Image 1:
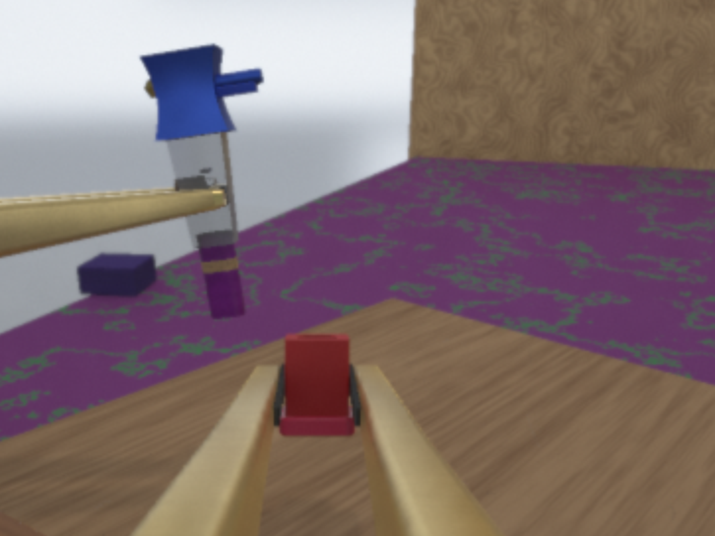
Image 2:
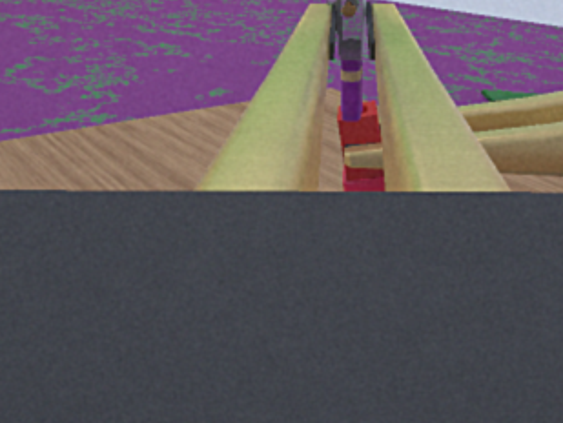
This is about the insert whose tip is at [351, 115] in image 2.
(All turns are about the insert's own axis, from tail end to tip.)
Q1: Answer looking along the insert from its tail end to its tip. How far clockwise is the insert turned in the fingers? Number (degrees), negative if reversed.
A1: 6
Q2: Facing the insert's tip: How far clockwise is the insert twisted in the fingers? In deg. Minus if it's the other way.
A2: -6
